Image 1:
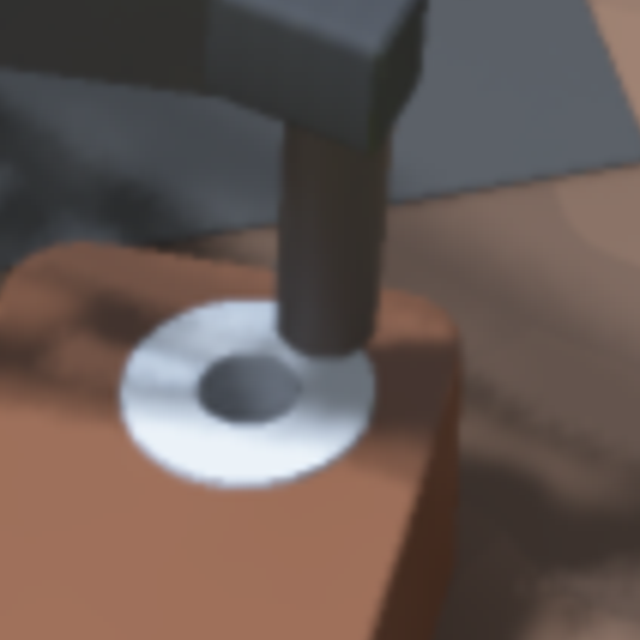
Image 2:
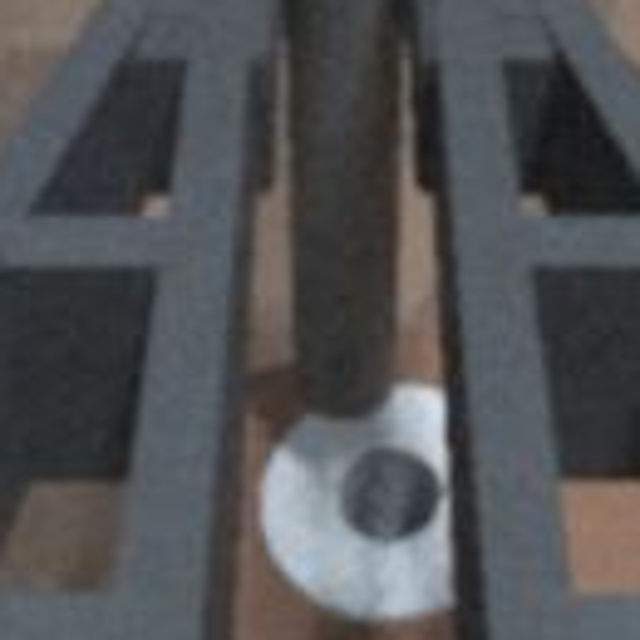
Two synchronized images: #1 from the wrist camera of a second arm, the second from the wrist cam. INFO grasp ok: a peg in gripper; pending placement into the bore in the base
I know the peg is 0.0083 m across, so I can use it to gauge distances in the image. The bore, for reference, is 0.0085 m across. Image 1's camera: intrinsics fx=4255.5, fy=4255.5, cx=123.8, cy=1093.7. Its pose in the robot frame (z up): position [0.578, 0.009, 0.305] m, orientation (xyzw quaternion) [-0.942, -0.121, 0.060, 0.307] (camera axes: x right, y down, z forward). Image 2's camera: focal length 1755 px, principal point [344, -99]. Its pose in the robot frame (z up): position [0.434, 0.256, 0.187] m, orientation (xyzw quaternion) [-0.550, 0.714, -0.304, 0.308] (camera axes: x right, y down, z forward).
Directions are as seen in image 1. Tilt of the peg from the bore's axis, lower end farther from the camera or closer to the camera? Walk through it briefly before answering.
Lower end at [325, 318]
10 mm back along its center line: [331, 236]
If it were straight, that would be at [325, 223]
The difference has a component of 12.3 px closer to the camera
At about 8.9 px/mm, that's 12.3 / 8.9 = 1.4 mm
Its top leans asin(1.4 / 10) = 8° that way, so its lower end points farther from the camera
Final answer: farther
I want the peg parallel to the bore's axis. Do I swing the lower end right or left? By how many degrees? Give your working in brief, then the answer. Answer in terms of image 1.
Lower end at [325, 318]
10 mm back along its center line: [331, 236]
If it were straight, that would be at [325, 223]
The difference has a component of 5.4 px right
At about 12.99 px/mm, that's 5.4 / 12.99 = 0.4 mm
Its top leans asin(0.4 / 10) = 2° that way, so its lower end points left
Final answer: 2° right
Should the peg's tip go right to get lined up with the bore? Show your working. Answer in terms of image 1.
Lower end at [325, 318], bore at [248, 388]
Gap along the axis ≈ 7.5 mm
Pushed straight in, it lands at [325, 387]
Its miss has a component of 77.5 px right
Scale that way ≈ 12.43 px/mm
Offset = 77.5 / 12.43 = 6.2 mm
Final answer: no
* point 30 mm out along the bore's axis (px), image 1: [242, 98]
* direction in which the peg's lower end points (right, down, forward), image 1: [0.00, 0.48, 0.88]
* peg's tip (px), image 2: [344, 380]
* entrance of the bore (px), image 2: [389, 493]
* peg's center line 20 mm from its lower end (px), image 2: [344, 192]
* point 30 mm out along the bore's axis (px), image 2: [350, 248]
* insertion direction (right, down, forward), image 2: [0.11, 0.77, 0.63]
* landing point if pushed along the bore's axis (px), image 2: [354, 435]
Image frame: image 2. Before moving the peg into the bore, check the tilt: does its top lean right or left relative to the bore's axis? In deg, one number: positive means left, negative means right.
-7
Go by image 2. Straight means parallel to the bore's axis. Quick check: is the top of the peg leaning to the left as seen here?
No.
